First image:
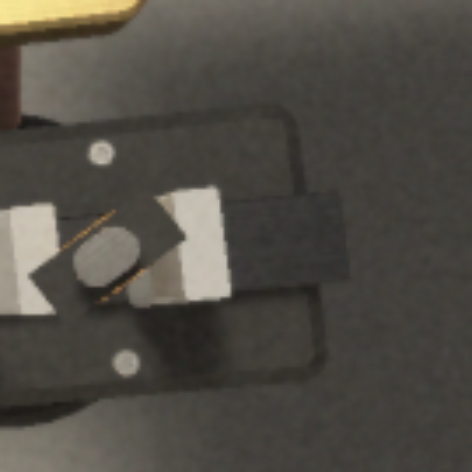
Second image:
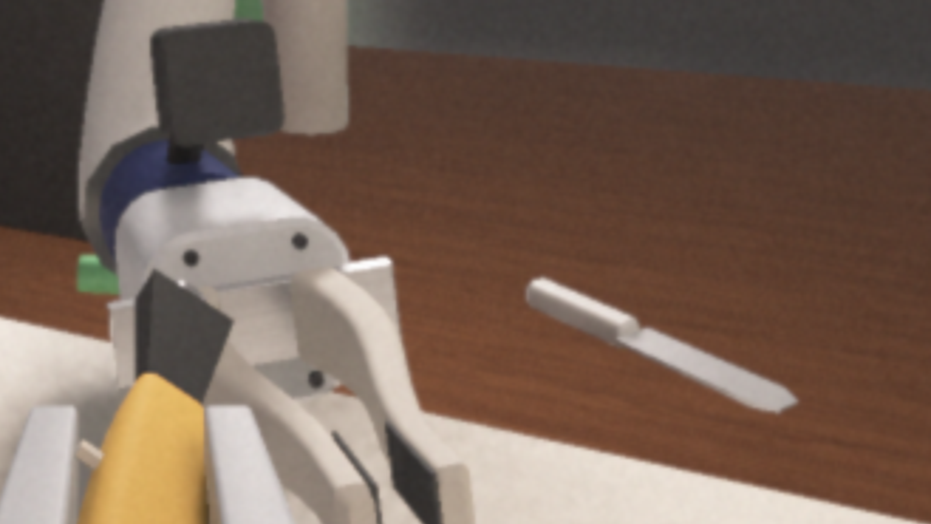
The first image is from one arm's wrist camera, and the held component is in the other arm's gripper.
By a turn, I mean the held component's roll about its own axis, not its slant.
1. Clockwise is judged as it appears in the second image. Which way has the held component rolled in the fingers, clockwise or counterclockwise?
Clockwise
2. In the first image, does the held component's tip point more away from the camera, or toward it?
Toward
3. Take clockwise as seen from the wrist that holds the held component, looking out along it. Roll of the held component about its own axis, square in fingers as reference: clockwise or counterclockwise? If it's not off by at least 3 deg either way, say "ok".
Clockwise
